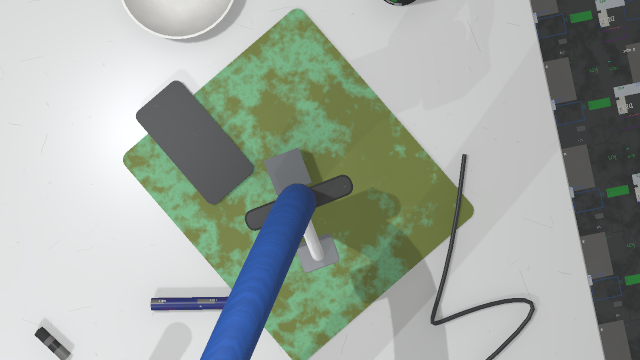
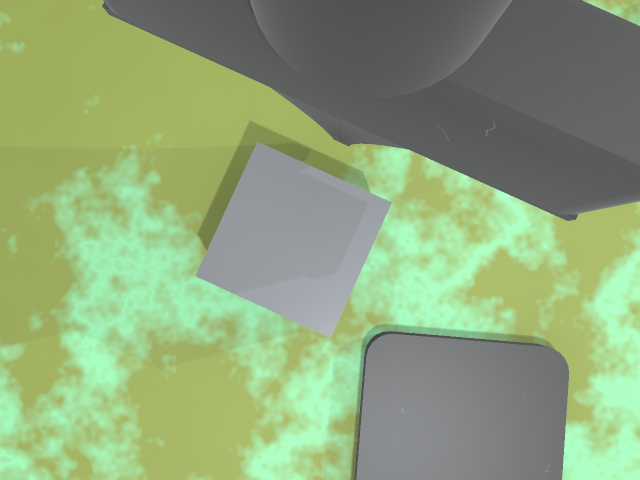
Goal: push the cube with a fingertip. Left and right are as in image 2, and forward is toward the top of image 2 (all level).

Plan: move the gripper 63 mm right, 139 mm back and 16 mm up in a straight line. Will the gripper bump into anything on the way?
Yes.
